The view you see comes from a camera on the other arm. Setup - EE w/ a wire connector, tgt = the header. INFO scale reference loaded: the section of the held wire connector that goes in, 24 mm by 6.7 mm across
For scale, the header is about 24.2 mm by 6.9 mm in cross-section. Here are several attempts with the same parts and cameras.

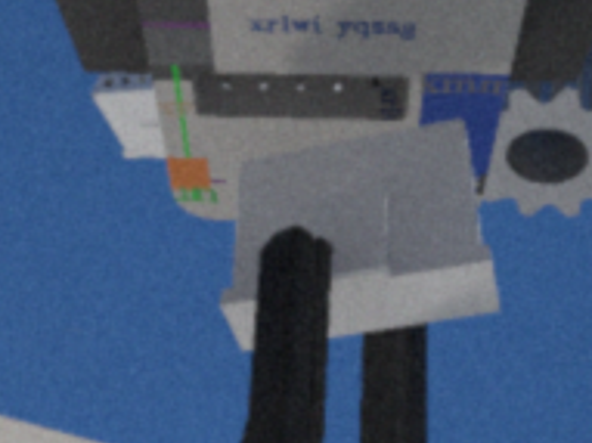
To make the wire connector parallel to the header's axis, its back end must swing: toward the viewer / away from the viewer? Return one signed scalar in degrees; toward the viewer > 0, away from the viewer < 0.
-7
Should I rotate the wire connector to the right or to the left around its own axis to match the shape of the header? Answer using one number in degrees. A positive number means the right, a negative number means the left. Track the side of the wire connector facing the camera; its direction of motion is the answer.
14
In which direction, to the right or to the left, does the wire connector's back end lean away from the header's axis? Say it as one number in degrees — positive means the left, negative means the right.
-1
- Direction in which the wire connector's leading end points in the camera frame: [-0.01, -0.79, 0.62]
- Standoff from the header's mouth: 10 mm

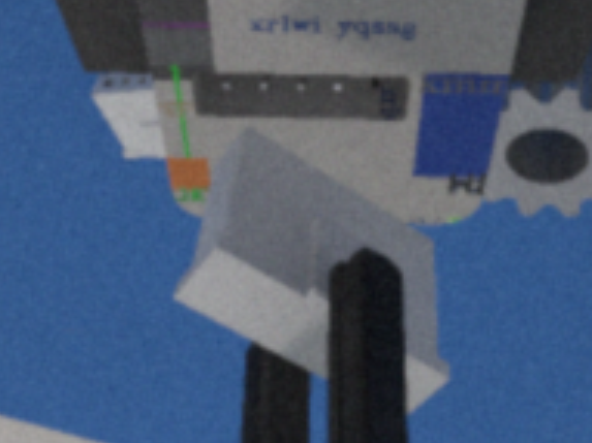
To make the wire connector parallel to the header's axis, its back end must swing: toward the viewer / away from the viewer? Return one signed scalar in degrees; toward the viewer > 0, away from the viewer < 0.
-15
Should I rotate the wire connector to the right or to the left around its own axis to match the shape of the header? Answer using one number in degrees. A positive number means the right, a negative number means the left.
-34
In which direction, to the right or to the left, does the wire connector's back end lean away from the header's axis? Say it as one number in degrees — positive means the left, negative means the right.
2
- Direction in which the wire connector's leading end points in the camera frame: [0.05, -0.69, 0.72]
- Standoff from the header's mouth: 15 mm

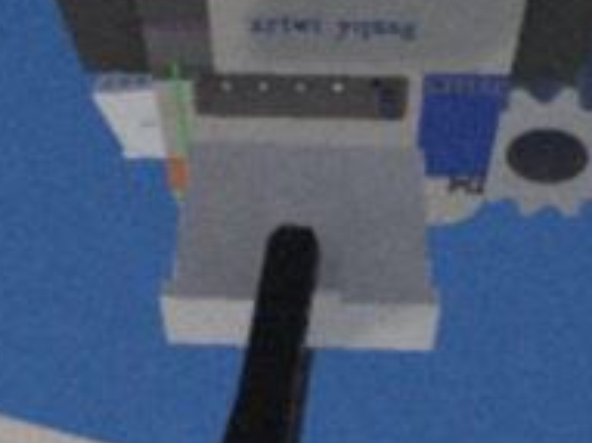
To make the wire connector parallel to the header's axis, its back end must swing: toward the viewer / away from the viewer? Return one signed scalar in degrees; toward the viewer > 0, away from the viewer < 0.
-3
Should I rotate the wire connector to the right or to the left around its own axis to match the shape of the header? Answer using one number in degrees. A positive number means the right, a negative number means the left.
-1
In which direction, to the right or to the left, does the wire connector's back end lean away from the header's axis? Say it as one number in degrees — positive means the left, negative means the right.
0
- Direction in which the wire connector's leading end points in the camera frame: [0.02, -0.83, 0.56]
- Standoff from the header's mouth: 12 mm

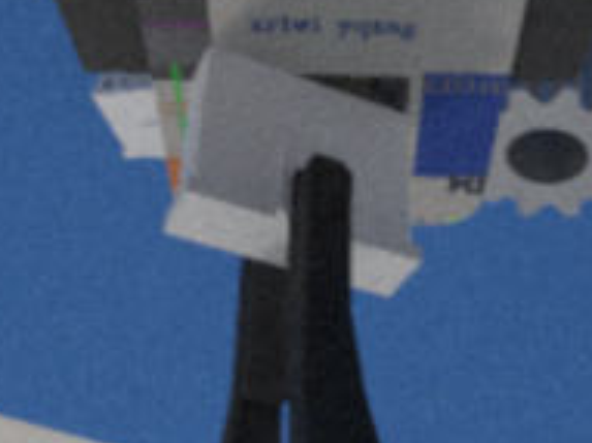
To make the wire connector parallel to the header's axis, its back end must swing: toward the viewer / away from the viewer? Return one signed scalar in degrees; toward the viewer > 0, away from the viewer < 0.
0
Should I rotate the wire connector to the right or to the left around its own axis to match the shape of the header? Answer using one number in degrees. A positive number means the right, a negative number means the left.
-25
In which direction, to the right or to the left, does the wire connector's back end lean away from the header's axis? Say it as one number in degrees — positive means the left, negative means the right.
0
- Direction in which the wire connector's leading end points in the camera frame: [0.02, -0.86, 0.52]
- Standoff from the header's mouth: 0 mm
